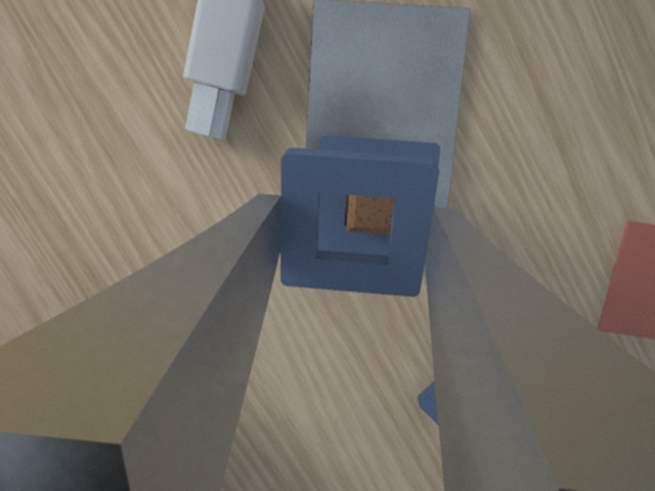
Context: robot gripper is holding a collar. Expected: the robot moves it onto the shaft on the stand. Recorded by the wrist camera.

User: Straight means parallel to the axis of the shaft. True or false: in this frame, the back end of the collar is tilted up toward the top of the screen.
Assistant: False

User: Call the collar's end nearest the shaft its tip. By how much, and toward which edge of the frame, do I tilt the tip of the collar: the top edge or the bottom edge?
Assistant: 17° toward the bottom edge

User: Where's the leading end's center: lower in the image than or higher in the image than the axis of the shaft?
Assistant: Lower

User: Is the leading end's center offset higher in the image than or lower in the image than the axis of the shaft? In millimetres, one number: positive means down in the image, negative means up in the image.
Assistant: 2
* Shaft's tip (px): [378, 205]
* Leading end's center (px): [355, 221]
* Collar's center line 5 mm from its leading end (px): [354, 229]
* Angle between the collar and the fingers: 0 degrees
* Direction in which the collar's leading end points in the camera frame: [0.08, -0.48, 0.87]

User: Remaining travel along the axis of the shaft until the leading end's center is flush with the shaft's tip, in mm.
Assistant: Unclear from nearly end-on: roughly 11 to 28 mm. A look from the side would help.
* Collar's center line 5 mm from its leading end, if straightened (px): [355, 224]
